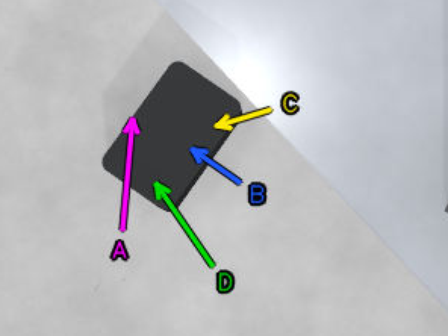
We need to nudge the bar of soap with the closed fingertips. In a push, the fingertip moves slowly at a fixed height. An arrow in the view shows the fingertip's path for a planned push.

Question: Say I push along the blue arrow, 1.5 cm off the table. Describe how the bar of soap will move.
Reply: It slides along with almost no turn.
